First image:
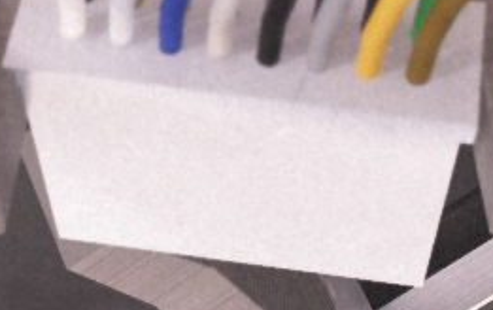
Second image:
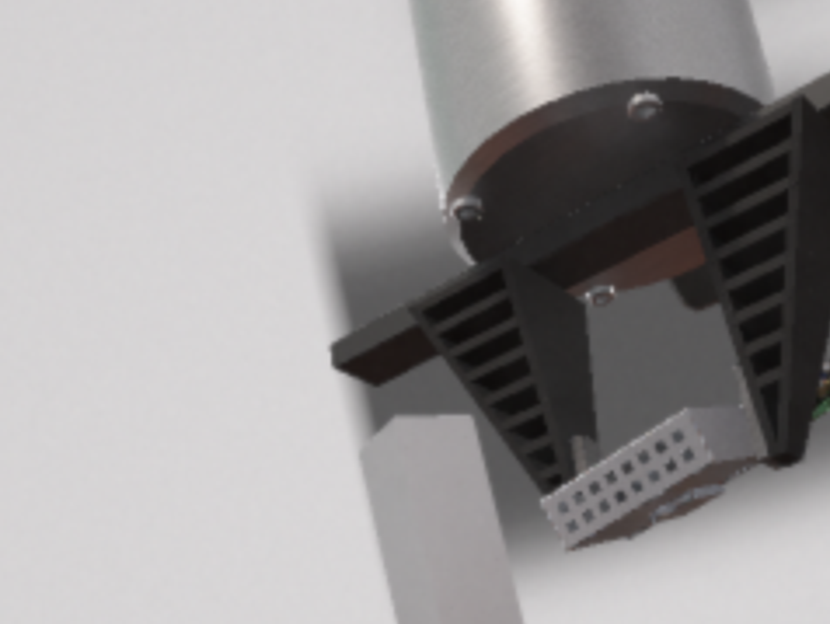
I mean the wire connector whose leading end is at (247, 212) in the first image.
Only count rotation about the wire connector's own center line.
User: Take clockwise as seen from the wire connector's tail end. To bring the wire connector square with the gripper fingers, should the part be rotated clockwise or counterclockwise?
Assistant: Counterclockwise

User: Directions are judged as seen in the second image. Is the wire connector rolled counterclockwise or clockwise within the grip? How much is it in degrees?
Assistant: Counterclockwise, 9°

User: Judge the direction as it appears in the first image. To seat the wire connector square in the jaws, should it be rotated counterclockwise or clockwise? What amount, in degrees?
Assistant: Counterclockwise, 9°

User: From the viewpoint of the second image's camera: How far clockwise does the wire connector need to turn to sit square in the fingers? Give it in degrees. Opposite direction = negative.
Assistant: 9
